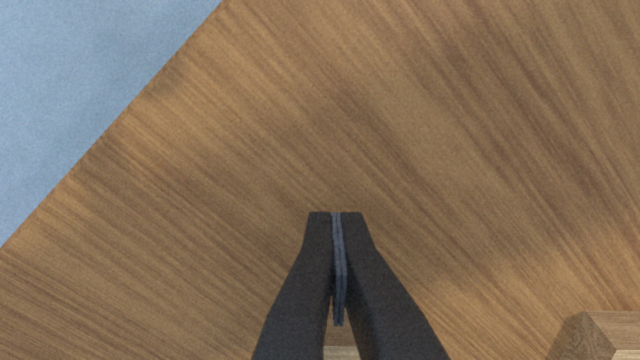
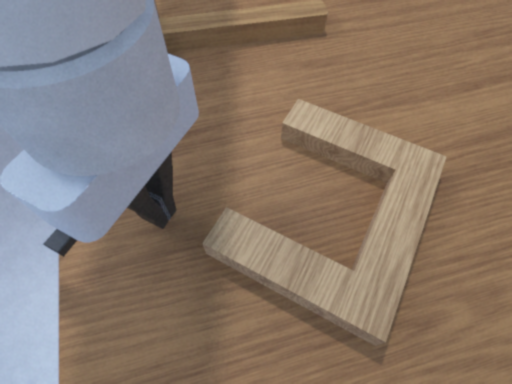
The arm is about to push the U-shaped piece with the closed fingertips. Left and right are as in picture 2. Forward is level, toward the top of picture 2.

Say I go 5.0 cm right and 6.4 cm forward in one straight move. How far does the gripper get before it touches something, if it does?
All the way
